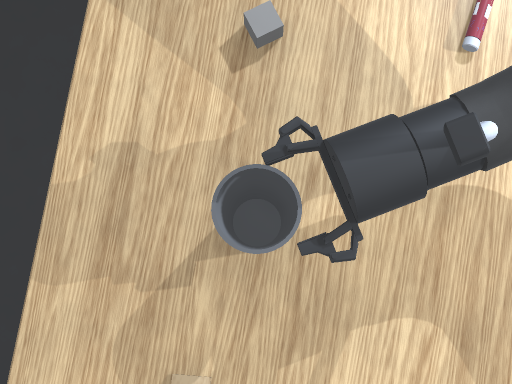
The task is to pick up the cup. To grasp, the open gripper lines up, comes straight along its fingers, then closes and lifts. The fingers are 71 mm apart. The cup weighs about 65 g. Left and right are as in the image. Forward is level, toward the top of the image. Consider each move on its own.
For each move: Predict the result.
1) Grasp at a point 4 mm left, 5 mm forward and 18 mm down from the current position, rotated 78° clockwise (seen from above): A finger hits the cup on the way in.
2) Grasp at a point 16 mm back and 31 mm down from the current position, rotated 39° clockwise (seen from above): It slips out as the fingers close.
